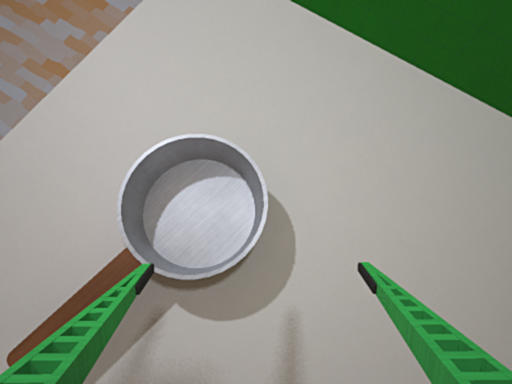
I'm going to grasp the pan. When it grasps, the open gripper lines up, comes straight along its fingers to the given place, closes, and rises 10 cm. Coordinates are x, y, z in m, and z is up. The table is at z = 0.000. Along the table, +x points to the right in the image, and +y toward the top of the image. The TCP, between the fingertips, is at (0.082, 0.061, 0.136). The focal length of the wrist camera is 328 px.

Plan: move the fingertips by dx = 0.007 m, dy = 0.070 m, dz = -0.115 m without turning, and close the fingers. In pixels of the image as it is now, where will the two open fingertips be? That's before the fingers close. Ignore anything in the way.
(206, 199) and (320, 198)

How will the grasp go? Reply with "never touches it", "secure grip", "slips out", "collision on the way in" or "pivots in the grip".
pivots in the grip

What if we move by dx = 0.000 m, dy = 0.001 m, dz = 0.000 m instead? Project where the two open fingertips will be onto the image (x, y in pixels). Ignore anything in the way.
(154, 265) and (357, 264)

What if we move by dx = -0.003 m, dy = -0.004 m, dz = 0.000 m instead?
(147, 276) and (352, 275)
